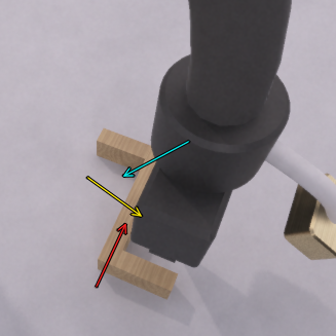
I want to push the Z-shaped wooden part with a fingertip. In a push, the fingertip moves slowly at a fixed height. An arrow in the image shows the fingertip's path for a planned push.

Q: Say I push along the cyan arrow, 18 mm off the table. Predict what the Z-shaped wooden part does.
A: It slides, and turns counterclockwise by about 20° (seen from above).
